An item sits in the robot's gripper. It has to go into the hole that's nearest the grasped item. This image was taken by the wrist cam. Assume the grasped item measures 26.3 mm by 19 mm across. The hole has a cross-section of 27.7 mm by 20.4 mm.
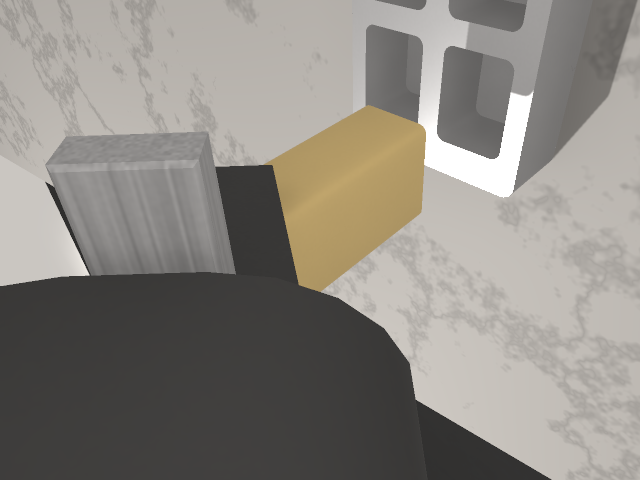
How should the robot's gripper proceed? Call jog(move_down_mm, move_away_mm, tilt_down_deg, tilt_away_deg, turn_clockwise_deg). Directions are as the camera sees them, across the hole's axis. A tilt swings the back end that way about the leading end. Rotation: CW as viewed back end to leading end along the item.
jog(-1.7, -8.6, -1, -2, 0)

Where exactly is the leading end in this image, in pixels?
[393, 161]

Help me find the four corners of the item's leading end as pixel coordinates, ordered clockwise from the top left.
[364, 102], [426, 126], [421, 216], [366, 189]

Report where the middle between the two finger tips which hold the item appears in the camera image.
[254, 238]

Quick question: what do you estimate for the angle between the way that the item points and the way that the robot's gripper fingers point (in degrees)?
44

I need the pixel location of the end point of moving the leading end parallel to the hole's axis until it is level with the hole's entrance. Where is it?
[453, 123]
